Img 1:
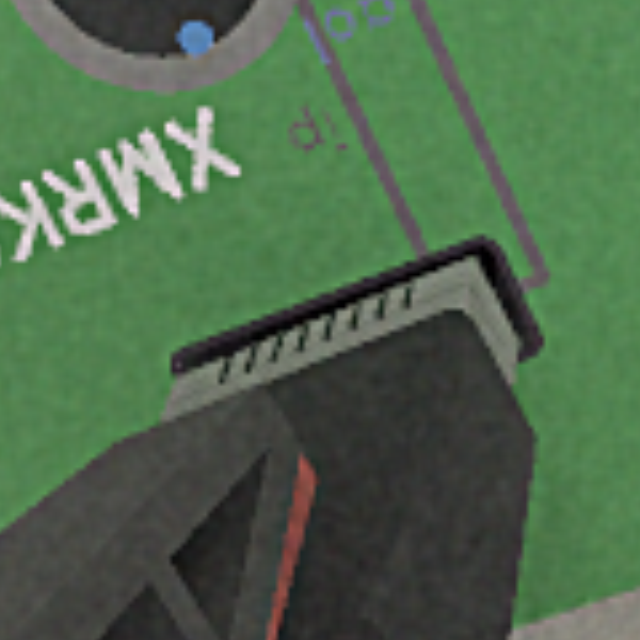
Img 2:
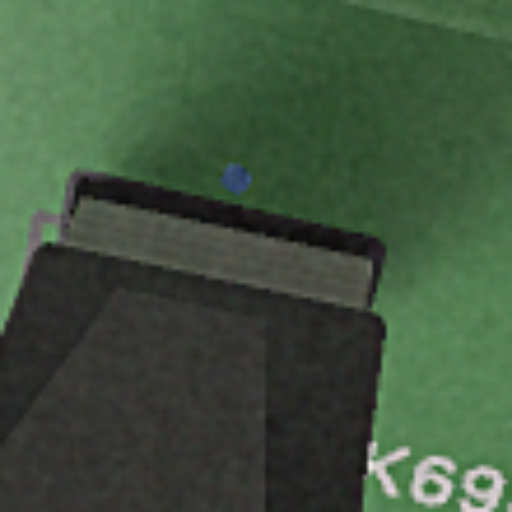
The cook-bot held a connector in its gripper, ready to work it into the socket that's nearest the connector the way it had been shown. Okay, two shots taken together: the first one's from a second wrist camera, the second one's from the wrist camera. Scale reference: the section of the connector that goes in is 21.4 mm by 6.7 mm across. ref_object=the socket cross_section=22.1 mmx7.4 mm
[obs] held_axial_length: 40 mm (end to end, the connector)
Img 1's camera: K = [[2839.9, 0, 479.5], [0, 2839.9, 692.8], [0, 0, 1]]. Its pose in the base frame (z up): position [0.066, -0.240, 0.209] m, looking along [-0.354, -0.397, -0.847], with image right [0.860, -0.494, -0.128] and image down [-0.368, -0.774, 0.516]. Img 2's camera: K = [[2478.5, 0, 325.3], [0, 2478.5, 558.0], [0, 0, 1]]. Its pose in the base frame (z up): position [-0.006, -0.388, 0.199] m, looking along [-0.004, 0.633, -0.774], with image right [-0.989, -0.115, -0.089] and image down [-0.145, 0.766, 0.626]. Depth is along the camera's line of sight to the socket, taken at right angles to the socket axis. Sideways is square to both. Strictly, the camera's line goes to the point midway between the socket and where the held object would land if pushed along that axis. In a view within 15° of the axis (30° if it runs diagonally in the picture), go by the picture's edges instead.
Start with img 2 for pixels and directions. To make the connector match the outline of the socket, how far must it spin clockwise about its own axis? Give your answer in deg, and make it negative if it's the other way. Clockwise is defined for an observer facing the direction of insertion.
1
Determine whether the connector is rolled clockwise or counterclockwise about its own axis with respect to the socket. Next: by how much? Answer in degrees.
1 degree counterclockwise
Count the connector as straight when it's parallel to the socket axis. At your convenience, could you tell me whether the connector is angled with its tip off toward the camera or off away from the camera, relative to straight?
Away
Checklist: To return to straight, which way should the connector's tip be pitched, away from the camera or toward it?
The tip should be pitched 4° toward the camera.
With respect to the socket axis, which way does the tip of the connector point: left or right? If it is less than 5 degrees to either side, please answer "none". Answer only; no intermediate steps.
none
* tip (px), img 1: [345, 360]
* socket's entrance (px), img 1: [354, 353]
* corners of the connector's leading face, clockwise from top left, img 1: [173, 377], [474, 253], [522, 343], [224, 461]
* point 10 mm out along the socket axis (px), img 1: [327, 421]
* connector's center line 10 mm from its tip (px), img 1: [325, 439]
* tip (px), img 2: [219, 267]
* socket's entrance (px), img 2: [219, 253]
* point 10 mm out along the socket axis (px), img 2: [201, 330]
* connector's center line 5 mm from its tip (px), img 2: [211, 300]
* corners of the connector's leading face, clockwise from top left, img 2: [80, 194], [374, 258], [355, 338], [67, 276]
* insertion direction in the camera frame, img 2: [0.09, -0.63, 0.77]
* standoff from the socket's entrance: 1.4 mm
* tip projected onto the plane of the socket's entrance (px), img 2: [222, 256]
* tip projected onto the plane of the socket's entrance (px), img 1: [349, 351]
